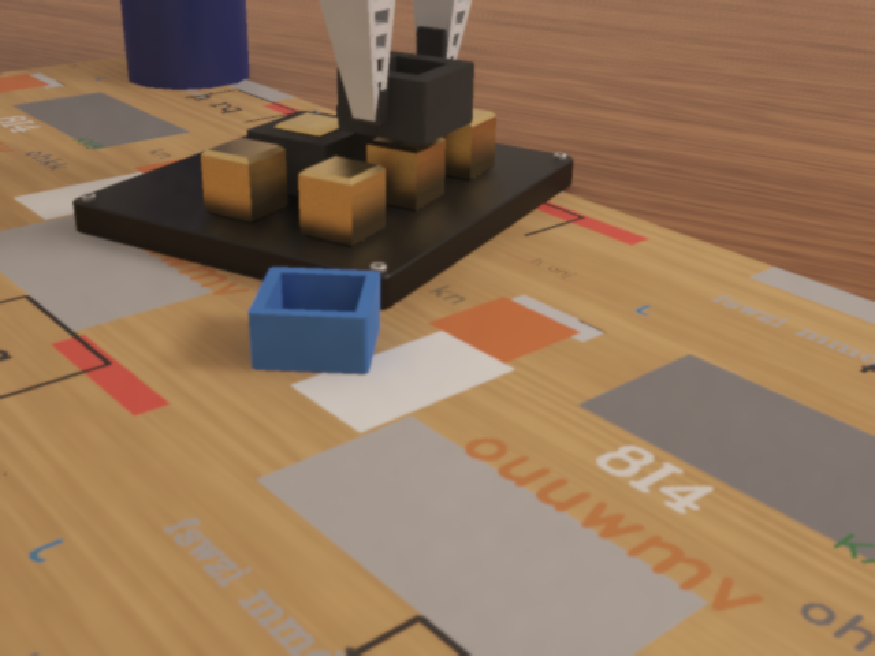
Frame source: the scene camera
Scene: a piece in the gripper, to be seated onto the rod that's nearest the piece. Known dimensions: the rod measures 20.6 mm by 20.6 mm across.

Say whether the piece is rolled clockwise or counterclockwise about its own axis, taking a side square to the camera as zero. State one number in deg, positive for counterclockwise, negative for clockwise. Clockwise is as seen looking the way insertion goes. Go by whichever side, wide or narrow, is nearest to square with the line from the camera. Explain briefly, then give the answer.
Across its bottom, its midline runs from (364, 118) to (450, 133)
Square to the camera, that would run from (355, 125) to (456, 126)
So it's rolled about 31° clockwise
=> -31

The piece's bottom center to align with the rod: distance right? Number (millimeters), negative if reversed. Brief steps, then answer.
Bottom at (406, 125), rod at (406, 138)
Gap along the axis ≈ 4.5 mm
Pushed straight on, it lands at (406, 137)
Its miss has a component of 0.3 px left
Scale that way ≈ 2.79 px/mm
Offset = 0.3 / 2.79 = 0.1 mm
=> 0.1

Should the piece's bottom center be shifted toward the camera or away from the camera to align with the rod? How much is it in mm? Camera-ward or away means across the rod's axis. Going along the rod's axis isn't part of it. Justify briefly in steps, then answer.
Bottom at (406, 125), rod at (406, 138)
Gap along the axis ≈ 4.5 mm
Pushed straight on, it lands at (406, 137)
Its miss has a component of 0.0 px away from the camera
Scale that way ≈ 0.78 px/mm
Offset = 0.0 / 0.78 = 0.0 mm
=> 0.0 mm

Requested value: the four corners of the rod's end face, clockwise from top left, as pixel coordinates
(373, 139), (398, 128), (439, 136), (415, 147)

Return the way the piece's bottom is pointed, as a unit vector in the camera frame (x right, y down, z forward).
[-0.02, 0.90, 0.44]

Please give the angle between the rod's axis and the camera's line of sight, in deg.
74°

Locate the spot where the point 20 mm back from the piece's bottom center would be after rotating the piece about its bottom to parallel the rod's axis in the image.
(406, 69)
